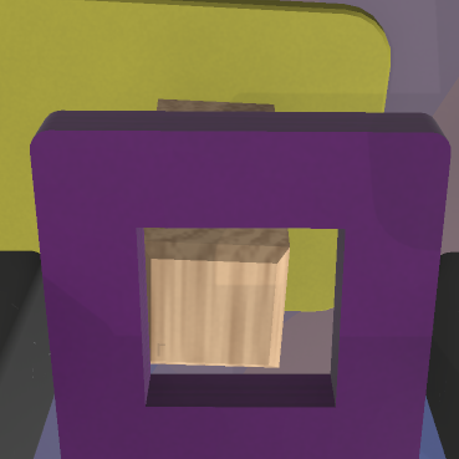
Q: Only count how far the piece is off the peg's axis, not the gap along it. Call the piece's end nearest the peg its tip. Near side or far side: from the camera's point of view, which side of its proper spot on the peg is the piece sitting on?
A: Near side
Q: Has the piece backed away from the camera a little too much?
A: No
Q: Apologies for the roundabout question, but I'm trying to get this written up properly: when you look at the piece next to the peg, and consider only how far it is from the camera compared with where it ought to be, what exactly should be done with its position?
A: Move it farther from the camera
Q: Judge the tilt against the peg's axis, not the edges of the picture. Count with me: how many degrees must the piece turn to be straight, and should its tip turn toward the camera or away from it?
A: 7 degrees, toward the camera.
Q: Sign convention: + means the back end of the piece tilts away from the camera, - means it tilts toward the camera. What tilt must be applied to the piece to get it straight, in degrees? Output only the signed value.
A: +7
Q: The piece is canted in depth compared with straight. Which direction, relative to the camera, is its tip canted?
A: Away from the camera
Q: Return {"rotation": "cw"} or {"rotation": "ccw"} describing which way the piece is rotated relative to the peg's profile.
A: {"rotation": "ccw"}
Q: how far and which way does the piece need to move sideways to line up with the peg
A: 4 mm left
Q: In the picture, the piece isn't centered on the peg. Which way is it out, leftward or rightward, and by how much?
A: Rightward, 4 mm
